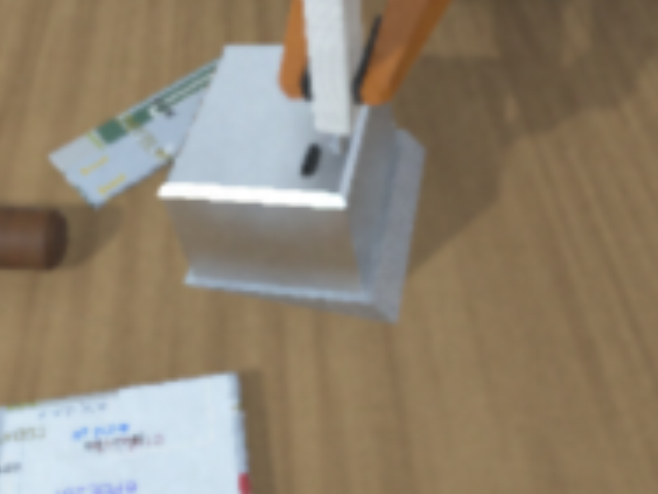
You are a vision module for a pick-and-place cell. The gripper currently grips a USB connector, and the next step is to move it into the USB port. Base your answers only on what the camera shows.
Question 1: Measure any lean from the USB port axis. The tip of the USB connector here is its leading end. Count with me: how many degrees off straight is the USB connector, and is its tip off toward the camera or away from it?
3 degrees, away from the camera.
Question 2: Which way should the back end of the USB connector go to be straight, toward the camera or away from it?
Away from the camera, by 3°.
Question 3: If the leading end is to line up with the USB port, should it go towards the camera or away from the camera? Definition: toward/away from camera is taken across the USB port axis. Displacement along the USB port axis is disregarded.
towards
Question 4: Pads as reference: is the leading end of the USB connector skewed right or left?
left
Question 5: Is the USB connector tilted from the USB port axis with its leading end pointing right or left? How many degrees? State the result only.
left, 5 degrees
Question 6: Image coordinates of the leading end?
(342, 139)
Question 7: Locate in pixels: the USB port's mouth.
(311, 160)
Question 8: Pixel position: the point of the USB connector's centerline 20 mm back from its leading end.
(337, 64)
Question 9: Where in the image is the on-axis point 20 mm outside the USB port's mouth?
(292, 84)
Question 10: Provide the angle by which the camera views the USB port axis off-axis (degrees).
45 degrees
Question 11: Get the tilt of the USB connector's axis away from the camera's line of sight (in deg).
43 degrees
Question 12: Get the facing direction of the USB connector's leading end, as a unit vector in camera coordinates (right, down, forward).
[0.10, 0.76, 0.65]
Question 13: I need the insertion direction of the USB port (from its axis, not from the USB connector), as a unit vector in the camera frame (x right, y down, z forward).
[0.20, 0.77, 0.60]
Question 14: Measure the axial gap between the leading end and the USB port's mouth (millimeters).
2 mm
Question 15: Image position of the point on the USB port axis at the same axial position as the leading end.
(309, 155)
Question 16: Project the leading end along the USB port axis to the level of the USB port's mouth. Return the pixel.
(343, 145)
